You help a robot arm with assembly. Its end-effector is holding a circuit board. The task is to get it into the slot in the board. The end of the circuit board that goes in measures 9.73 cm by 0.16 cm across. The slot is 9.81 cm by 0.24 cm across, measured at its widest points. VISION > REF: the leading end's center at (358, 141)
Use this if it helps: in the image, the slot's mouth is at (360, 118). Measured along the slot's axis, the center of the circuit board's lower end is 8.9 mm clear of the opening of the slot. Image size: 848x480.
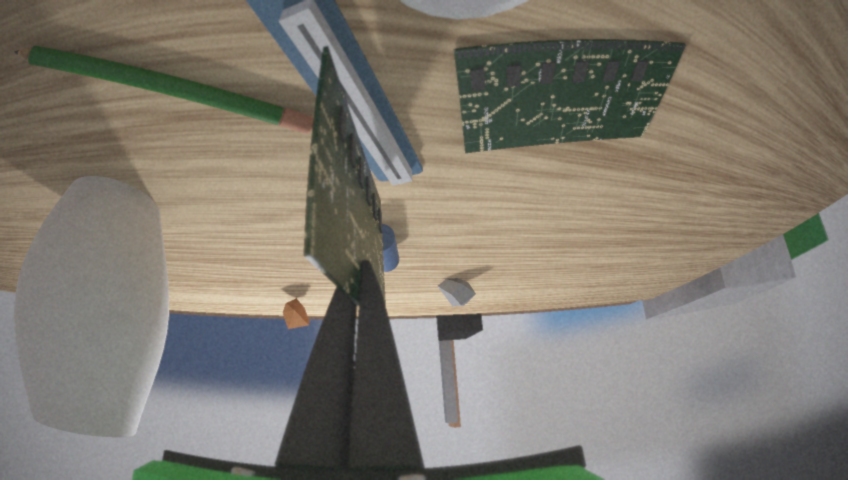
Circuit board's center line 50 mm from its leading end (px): (359, 263)
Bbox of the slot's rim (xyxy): [299, 27, 400, 177]
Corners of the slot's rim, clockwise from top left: (299, 30), (305, 27), (400, 176), (396, 177)
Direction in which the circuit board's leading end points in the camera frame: [-0.09, -0.92, 0.38]
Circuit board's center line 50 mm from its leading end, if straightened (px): (356, 262)
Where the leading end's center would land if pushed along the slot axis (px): (359, 125)
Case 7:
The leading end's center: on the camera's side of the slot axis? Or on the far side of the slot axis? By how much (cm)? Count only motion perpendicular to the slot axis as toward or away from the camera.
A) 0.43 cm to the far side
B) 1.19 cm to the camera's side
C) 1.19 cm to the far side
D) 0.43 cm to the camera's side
A
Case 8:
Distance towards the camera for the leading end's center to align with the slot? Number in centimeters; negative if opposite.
0.43
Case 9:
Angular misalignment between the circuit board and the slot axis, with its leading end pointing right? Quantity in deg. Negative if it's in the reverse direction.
-1
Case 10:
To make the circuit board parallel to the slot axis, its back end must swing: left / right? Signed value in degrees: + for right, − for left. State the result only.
-1
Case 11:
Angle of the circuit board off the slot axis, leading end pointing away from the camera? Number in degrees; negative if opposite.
-1
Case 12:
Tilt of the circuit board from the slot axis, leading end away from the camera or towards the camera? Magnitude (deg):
Towards, 1°
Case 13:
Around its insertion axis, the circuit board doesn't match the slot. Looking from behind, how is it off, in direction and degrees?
Clockwise by 12°
